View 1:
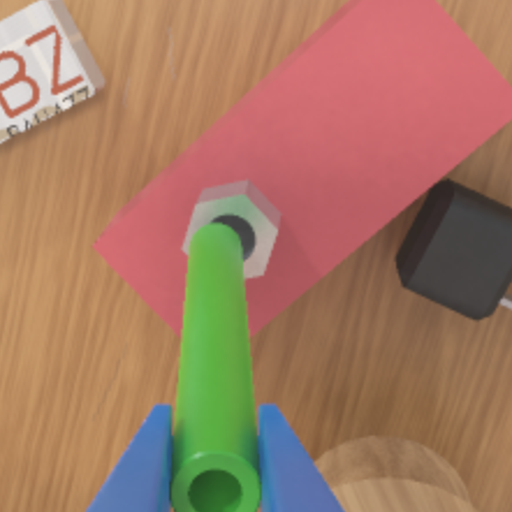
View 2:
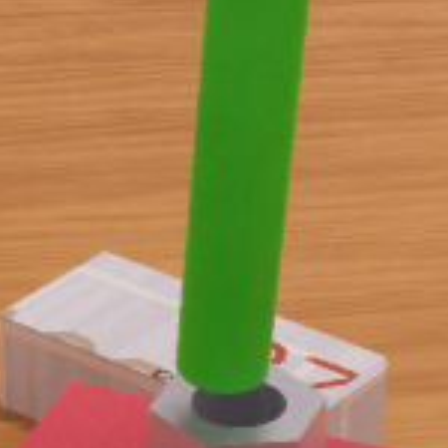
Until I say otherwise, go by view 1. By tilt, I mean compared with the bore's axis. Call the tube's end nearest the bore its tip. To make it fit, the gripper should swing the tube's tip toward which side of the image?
Right

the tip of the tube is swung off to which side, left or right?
left

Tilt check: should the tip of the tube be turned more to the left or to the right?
right

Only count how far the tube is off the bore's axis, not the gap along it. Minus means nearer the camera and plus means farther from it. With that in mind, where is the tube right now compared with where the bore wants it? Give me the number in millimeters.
+1.6 mm

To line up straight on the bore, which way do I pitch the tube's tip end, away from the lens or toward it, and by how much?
Toward the lens, 2°

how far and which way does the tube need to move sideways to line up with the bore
2.1 mm right
